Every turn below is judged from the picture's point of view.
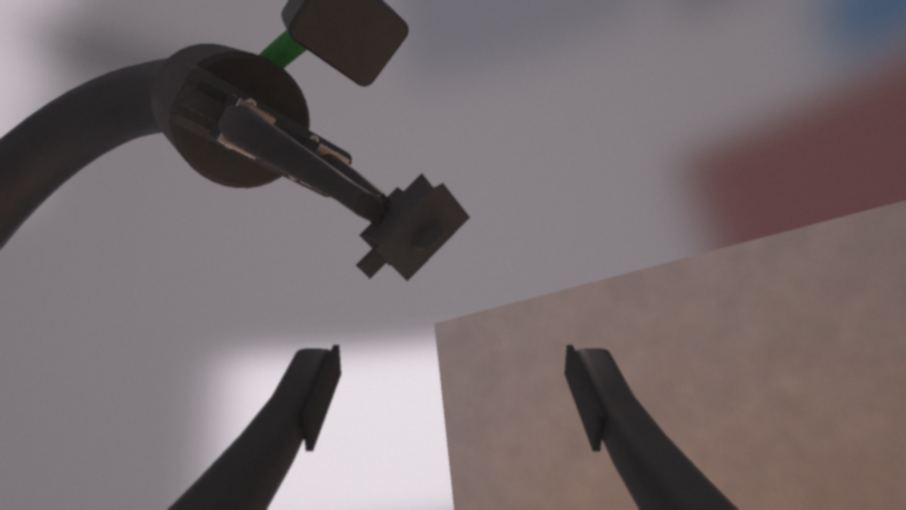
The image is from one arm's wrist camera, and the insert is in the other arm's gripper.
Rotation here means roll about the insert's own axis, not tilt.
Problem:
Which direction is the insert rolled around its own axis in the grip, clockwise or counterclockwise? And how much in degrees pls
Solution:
18 degrees clockwise
